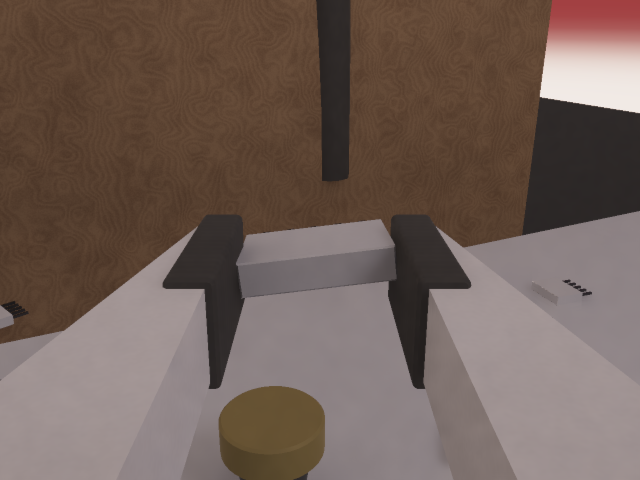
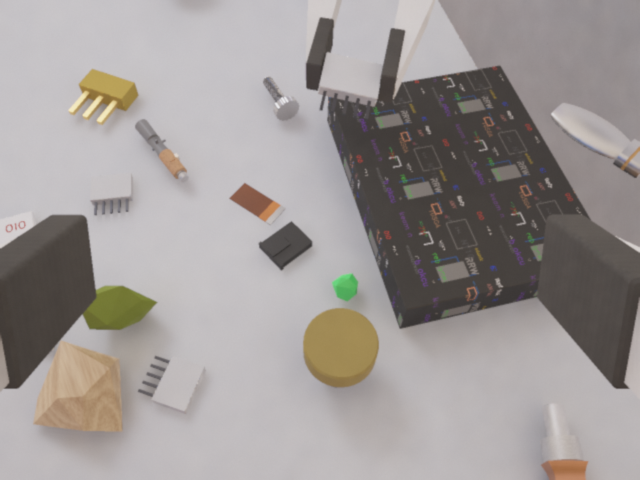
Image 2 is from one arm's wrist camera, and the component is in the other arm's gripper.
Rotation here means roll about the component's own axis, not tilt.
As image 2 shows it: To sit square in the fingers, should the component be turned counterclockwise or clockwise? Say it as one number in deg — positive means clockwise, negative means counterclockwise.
-7
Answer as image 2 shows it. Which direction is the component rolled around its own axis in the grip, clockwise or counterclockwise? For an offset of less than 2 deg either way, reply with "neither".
clockwise
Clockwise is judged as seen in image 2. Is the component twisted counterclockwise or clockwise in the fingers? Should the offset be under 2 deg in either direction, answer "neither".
clockwise
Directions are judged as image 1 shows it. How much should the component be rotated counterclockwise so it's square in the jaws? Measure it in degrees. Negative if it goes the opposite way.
-7
